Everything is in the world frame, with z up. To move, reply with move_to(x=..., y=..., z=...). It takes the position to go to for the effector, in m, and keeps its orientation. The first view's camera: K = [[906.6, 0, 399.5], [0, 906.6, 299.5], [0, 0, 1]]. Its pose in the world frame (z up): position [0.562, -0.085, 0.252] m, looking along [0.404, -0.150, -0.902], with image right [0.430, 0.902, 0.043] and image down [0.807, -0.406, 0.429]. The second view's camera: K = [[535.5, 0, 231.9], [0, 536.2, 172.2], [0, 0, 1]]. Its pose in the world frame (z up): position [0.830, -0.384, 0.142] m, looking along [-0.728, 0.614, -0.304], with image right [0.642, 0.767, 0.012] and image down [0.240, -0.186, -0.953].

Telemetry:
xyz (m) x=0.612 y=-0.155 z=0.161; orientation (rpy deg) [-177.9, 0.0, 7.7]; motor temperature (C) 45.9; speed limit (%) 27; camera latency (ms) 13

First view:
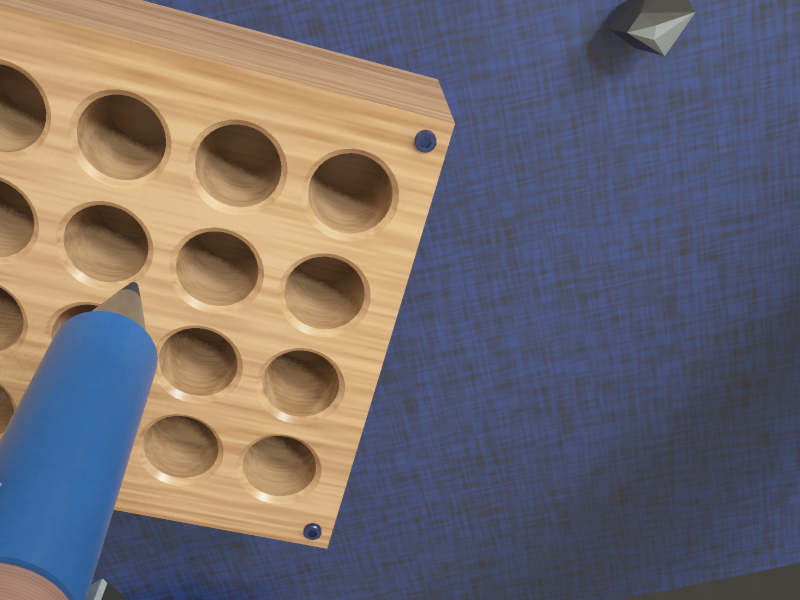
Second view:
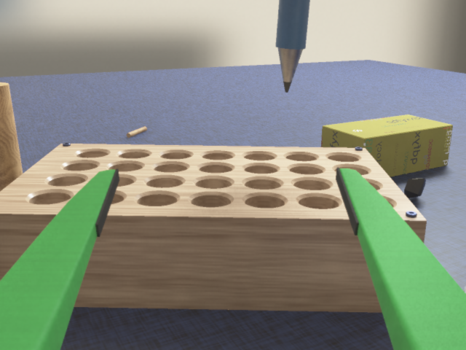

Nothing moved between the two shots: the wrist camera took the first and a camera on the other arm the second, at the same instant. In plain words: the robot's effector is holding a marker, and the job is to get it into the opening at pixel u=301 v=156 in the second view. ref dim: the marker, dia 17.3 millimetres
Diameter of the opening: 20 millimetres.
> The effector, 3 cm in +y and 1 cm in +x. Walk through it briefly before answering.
Now at x=0.612 y=-0.155 z=0.161
Move by x=0.010 y=0.030 z=0.000
x: 0.612 + 0.010 = 0.622
y: -0.155 + 0.030 = -0.125
z: 0.161 + 0.000 = 0.161
Answer: move_to(x=0.622, y=-0.125, z=0.161)
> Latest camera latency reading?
13 ms
